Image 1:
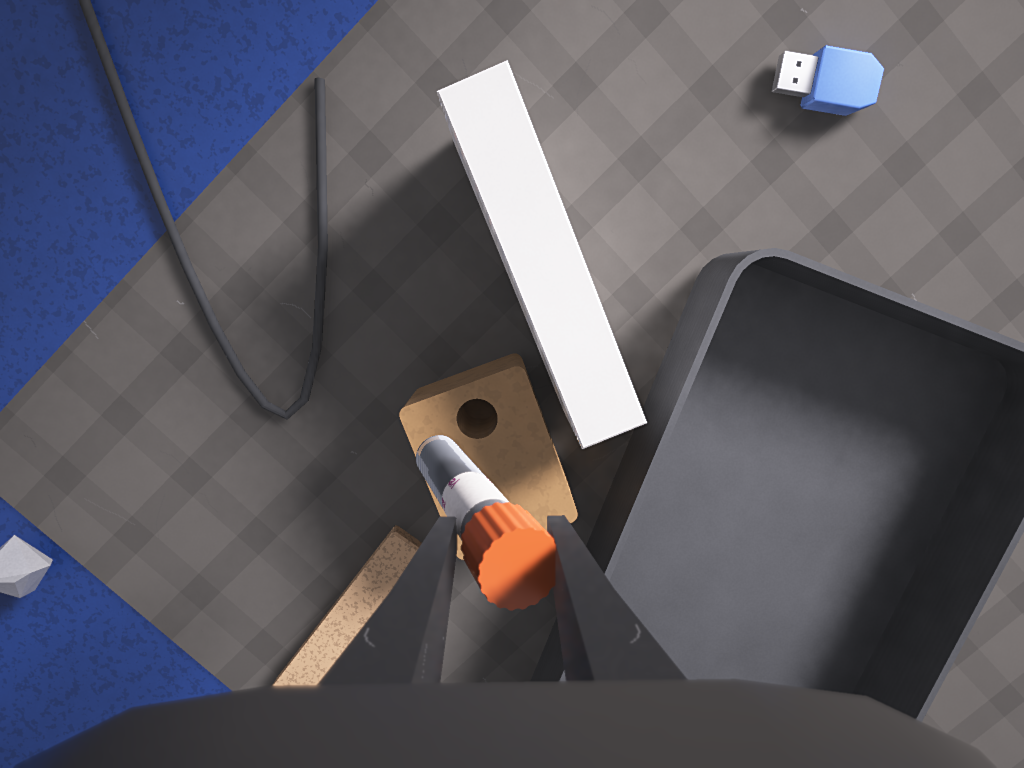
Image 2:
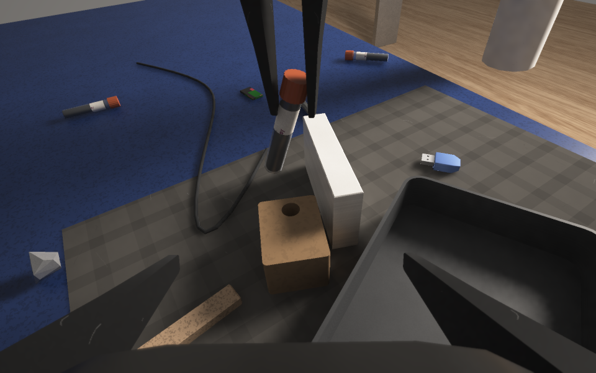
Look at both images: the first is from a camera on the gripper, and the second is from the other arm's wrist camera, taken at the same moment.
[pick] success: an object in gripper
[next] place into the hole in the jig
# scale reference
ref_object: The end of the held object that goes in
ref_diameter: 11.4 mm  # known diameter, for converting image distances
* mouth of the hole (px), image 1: [477, 418]
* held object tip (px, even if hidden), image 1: [436, 455]
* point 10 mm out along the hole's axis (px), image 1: [475, 426]
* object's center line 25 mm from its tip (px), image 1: [460, 487]
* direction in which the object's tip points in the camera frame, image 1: [-0.32, -0.18, 0.93]
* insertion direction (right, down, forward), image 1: [-0.02, -0.17, 0.98]
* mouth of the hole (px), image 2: [290, 209]
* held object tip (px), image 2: [272, 167]
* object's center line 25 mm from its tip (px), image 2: [281, 138]
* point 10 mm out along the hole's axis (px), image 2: [289, 199]
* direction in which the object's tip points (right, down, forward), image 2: [-0.25, 0.66, 0.71]
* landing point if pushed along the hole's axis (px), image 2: [278, 208]
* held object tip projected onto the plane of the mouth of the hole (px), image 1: [449, 421]

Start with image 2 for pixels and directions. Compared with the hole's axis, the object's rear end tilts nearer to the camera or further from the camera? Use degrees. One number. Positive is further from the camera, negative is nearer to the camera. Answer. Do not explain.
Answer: -7

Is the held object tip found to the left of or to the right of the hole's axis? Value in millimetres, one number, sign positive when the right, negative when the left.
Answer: -8.9

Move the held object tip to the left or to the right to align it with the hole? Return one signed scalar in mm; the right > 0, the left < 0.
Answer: +8.9

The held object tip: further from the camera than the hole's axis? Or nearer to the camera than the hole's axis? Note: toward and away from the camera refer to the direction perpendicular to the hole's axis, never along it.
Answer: further

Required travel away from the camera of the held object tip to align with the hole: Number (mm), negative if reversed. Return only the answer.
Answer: -1.9
